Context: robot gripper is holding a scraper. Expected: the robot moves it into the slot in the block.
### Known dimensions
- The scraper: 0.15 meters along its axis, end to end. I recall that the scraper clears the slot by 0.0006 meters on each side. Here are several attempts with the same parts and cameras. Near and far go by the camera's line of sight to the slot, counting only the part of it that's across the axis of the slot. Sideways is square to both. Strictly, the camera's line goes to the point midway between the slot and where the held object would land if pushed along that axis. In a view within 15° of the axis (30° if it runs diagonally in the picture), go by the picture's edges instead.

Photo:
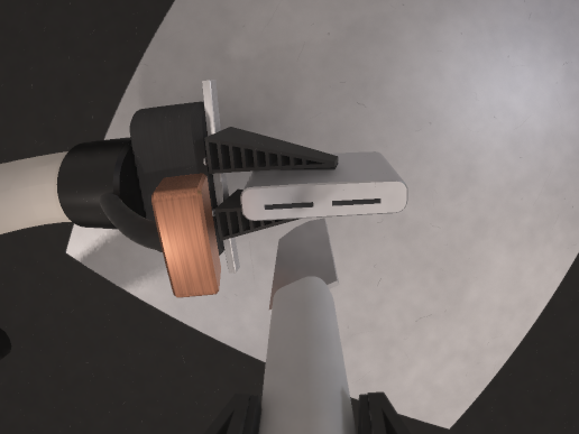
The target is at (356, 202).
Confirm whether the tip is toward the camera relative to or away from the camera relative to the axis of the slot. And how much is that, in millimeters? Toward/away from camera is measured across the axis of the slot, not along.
away, 4 mm

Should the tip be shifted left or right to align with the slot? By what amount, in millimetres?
right, 29 mm

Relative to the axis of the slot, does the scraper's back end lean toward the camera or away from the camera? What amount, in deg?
toward, 5 degrees

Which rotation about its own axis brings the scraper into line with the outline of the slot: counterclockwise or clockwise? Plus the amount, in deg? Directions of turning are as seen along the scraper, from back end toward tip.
clockwise, 22 degrees
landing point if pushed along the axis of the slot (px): (302, 216)
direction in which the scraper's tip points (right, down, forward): [-0.07, -0.31, 0.95]
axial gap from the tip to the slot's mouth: 10 mm

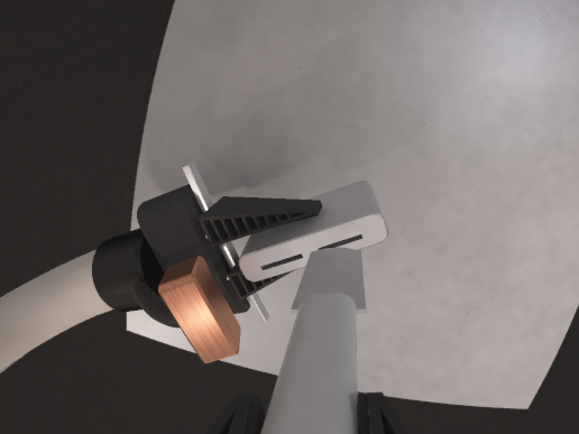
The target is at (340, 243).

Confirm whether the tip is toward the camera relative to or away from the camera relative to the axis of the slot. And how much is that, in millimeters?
toward, 5 mm

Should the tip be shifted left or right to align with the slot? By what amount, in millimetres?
right, 2 mm

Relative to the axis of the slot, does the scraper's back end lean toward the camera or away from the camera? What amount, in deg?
toward, 9 degrees

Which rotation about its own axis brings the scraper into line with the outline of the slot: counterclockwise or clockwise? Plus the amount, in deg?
counterclockwise, 17 degrees
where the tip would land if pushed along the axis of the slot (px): (335, 235)
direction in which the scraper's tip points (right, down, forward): [0.06, -0.21, 0.98]
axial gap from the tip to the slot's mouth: 17 mm

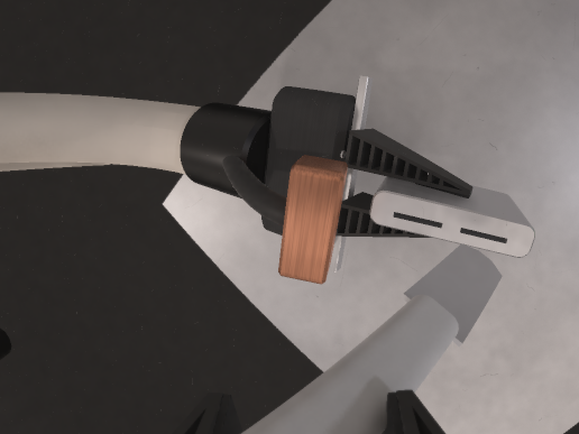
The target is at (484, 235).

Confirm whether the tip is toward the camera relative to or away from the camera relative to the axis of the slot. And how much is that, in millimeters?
away, 4 mm

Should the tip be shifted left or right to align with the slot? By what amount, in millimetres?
right, 3 mm

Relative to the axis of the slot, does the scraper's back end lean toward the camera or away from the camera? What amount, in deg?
toward, 12 degrees

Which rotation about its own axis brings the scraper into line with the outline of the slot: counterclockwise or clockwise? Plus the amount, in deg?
counterclockwise, 19 degrees
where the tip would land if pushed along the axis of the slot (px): (481, 244)
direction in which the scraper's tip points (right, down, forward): [0.59, -0.18, 0.79]
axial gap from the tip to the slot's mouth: 15 mm

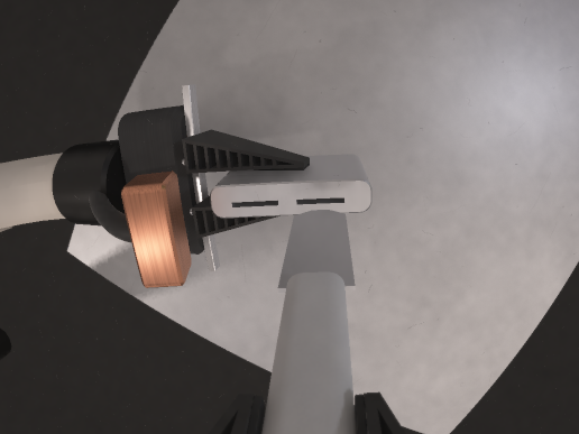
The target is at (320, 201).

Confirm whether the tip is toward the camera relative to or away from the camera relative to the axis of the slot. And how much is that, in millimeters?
0 mm

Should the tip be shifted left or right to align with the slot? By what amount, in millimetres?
0 mm

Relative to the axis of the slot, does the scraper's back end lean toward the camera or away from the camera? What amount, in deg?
0 degrees

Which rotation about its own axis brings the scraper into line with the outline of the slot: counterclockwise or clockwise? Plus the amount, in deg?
0 degrees
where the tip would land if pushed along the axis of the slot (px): (320, 201)
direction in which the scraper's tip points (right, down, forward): [0.00, -0.36, 0.93]
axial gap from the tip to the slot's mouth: 15 mm

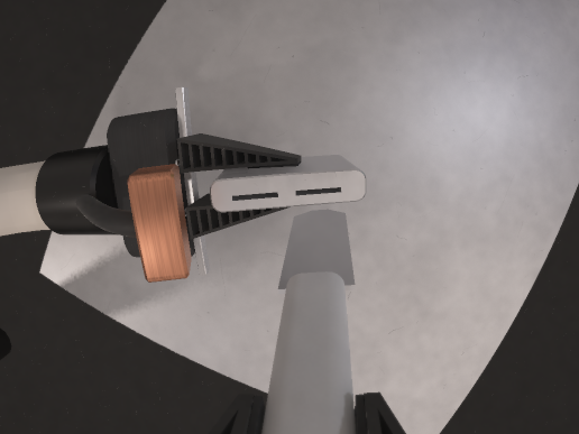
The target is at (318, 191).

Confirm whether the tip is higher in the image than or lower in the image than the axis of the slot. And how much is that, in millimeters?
lower, 4 mm

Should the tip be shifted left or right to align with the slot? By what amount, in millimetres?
right, 2 mm

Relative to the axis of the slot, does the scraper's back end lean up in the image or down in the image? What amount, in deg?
down, 4 degrees

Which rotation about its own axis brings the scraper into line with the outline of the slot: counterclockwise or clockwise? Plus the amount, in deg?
clockwise, 2 degrees
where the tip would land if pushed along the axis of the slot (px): (315, 198)
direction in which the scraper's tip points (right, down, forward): [0.00, -0.36, 0.93]

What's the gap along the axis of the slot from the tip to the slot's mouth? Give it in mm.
Can't tell exactly from nearly end-on: roughly 16 to 38 mm. A side view would help.

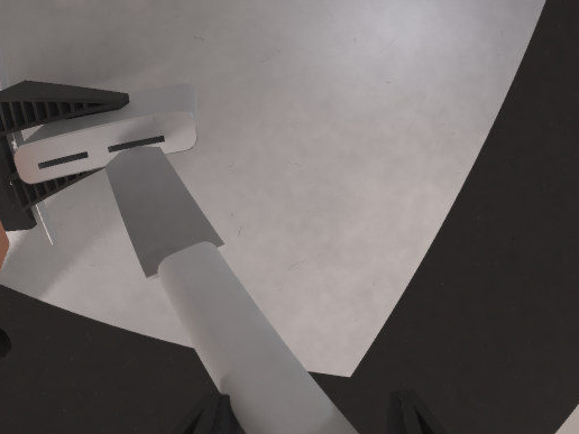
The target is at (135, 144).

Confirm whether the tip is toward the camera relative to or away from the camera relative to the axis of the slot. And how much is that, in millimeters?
away, 3 mm

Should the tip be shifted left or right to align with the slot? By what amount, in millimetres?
right, 2 mm

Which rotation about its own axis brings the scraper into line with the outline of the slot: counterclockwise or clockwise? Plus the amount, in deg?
0 degrees
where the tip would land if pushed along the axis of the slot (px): (130, 147)
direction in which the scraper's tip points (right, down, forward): [-0.60, -0.57, 0.56]
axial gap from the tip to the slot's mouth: 3 mm

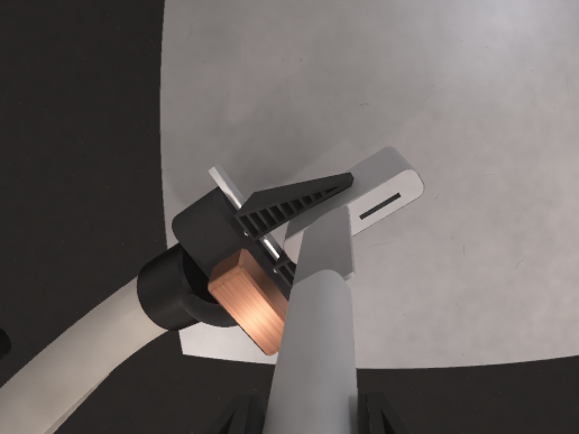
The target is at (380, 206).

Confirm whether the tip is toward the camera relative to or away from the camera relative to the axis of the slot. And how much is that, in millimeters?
toward, 9 mm

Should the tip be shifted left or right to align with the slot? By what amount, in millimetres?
right, 28 mm

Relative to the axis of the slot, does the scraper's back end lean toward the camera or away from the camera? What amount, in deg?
toward, 1 degree

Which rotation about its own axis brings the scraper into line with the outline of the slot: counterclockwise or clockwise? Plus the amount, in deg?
0 degrees
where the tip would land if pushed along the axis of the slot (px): (326, 201)
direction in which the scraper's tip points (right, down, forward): [0.02, -0.35, 0.94]
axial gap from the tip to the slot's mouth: 19 mm

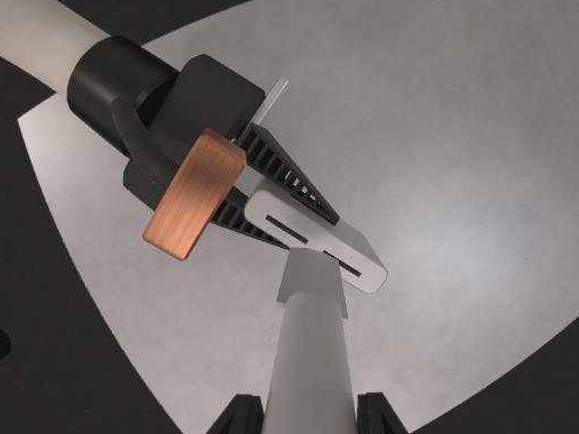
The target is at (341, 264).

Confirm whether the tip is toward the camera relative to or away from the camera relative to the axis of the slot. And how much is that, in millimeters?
toward, 15 mm

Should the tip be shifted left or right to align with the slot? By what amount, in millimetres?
right, 12 mm

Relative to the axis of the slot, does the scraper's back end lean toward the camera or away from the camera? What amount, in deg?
toward, 4 degrees

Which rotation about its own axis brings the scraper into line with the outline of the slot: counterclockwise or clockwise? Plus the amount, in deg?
clockwise, 19 degrees
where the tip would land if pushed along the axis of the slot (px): (313, 245)
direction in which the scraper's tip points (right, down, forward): [-0.02, -0.20, 0.98]
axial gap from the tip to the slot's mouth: 8 mm
